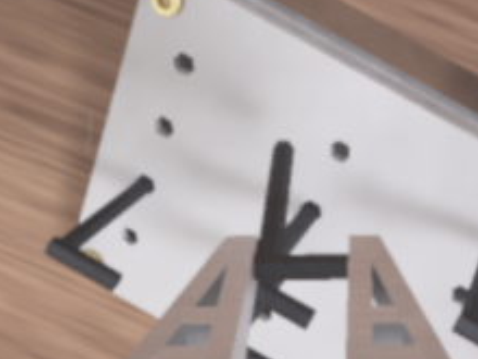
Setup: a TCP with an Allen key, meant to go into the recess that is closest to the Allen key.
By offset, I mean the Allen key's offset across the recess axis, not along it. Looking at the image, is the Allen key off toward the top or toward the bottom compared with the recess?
It's off toward the top of the image.

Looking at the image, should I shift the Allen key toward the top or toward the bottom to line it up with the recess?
Shift it toward the bottom of the image.

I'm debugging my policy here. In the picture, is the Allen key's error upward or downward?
Upward

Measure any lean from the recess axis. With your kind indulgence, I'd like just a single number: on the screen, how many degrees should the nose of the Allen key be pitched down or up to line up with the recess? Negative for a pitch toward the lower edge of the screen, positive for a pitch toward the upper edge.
-8.6°

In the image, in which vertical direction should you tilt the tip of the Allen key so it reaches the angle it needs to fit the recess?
Down

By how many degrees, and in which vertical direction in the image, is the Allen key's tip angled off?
8.6° up

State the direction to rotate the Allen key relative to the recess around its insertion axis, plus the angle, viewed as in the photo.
clockwise, 23.6°

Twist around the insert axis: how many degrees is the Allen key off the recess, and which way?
23.6°, counterclockwise

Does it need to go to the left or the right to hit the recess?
right

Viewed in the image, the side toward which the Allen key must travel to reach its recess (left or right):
Right

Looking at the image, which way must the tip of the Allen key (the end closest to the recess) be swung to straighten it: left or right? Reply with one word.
right

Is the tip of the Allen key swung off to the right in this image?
No.
